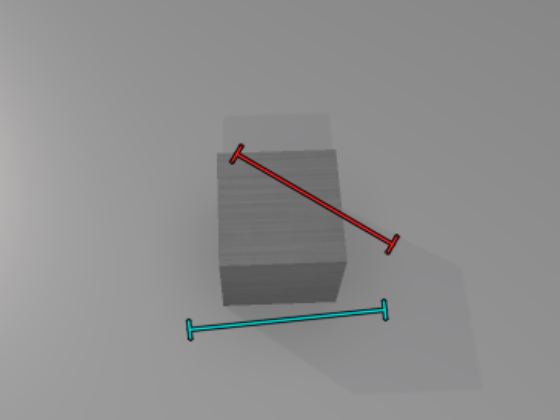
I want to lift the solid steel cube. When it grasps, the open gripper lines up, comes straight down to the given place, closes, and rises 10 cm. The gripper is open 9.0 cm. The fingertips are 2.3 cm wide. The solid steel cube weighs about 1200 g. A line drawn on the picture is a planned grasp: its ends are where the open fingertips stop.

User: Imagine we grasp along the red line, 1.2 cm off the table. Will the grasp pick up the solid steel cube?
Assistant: No.
